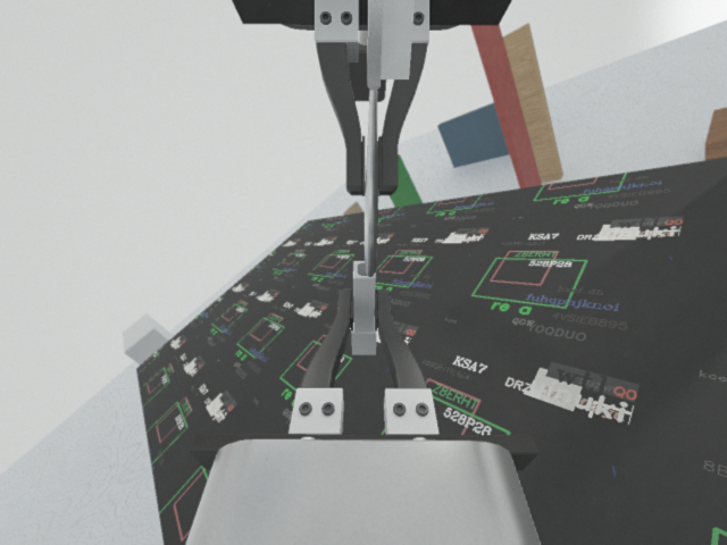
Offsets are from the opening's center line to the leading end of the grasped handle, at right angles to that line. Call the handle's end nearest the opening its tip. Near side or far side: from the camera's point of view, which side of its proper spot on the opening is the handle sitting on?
Near side
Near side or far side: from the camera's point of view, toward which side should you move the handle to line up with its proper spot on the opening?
Far side
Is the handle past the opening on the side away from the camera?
No
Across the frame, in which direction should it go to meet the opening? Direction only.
left
